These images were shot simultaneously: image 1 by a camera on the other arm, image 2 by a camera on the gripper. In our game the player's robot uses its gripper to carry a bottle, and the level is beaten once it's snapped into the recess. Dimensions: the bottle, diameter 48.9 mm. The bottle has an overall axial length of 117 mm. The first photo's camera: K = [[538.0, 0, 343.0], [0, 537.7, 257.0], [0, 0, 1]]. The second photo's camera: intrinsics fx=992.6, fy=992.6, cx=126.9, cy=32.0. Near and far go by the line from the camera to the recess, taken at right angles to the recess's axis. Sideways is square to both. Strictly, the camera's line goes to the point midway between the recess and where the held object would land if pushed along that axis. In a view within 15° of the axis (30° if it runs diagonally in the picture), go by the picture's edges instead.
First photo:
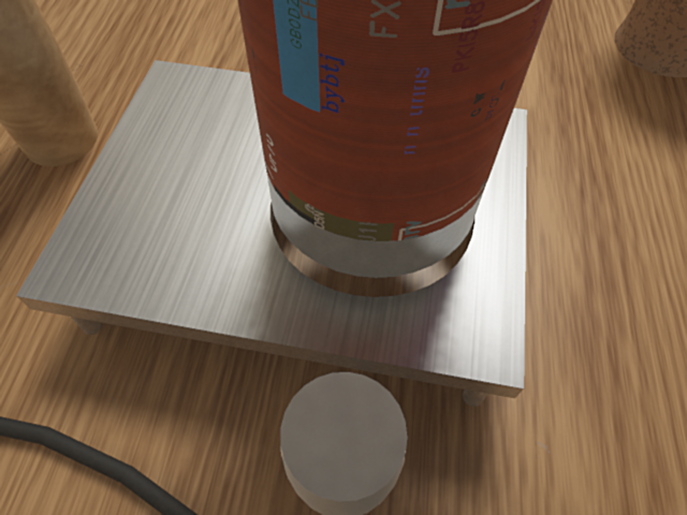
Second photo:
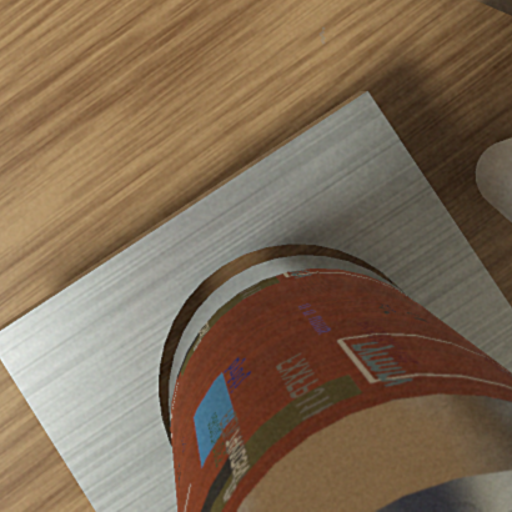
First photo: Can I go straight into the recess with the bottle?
Yes. It's lined up and straight, so slide it straight in.
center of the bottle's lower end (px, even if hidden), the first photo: (373, 194)
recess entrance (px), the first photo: (372, 206)
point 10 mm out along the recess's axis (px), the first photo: (374, 180)
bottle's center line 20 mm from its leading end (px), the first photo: (378, 133)
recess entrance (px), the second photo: (299, 386)
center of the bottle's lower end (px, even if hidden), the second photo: (306, 393)
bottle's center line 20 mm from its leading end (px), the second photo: (328, 431)
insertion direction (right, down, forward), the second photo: [0.01, 0.07, 1.00]
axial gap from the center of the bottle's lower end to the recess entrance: 5.5 mm
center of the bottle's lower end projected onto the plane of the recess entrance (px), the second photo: (301, 384)
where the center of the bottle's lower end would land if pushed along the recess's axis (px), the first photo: (372, 208)
